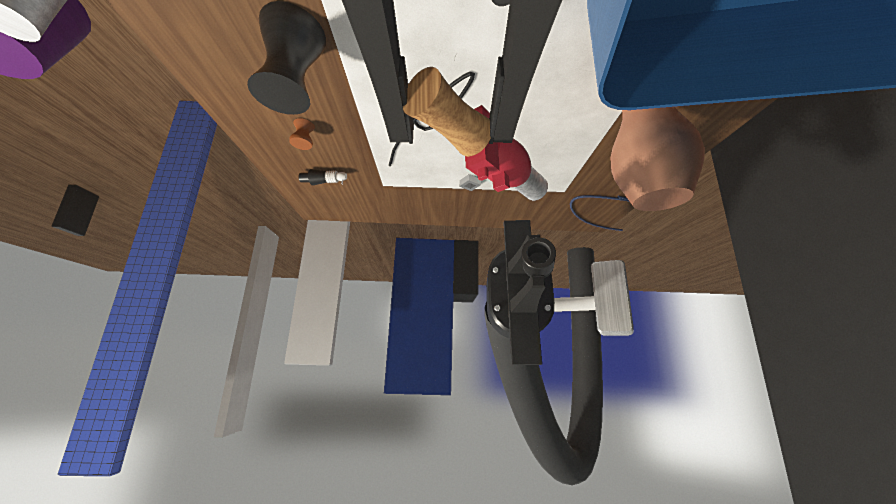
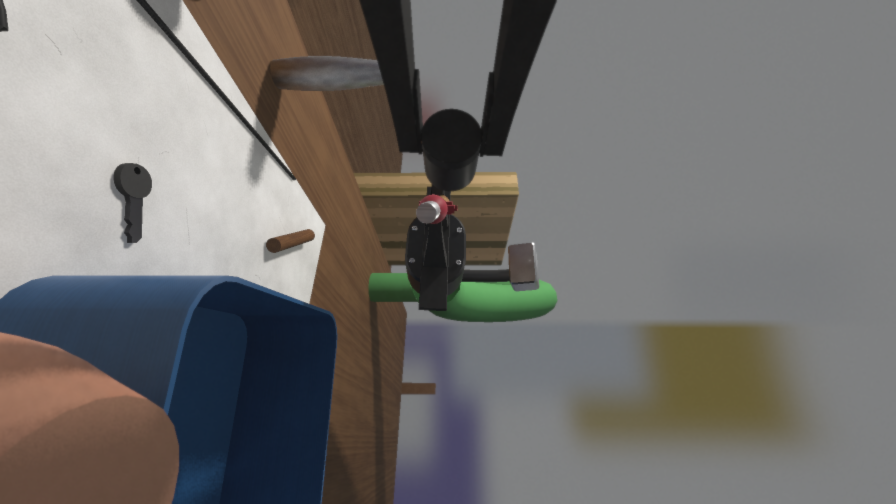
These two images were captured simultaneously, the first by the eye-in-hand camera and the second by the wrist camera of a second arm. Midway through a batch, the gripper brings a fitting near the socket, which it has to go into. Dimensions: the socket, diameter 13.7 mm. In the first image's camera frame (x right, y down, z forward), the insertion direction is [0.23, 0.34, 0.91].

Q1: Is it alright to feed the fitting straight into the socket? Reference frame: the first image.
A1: No. Tilt the fitting's tail end 24 degrees right and 7 degrees away from the camera, pivoting on its tip. Move the fitting 2 mm right and 13 mm toward the camera. Then slide it straight in.
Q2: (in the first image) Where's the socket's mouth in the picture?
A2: (538, 252)
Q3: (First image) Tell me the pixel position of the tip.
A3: (536, 188)
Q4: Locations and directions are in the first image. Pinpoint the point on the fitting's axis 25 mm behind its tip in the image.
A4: (512, 168)
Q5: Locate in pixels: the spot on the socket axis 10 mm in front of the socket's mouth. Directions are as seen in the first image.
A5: (538, 246)
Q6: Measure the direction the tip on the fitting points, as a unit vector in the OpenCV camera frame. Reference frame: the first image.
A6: [0.61, 0.21, 0.76]
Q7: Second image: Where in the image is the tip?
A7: (426, 213)
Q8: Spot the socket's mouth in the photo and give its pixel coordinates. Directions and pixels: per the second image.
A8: (450, 168)
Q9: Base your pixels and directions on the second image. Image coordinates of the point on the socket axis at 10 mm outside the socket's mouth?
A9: (449, 178)
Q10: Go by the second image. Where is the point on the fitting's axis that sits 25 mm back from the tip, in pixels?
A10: (431, 210)
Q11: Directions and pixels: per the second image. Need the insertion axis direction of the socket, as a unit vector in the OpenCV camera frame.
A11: [0.01, -0.23, -0.97]
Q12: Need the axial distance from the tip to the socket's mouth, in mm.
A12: 57
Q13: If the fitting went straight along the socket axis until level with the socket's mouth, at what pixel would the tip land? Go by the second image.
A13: (419, 165)
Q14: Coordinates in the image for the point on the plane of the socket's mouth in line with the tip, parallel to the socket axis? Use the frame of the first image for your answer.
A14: (536, 234)
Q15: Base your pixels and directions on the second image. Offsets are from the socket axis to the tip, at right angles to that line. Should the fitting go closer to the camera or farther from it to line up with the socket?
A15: Closer
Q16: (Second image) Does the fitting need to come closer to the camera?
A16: Yes.
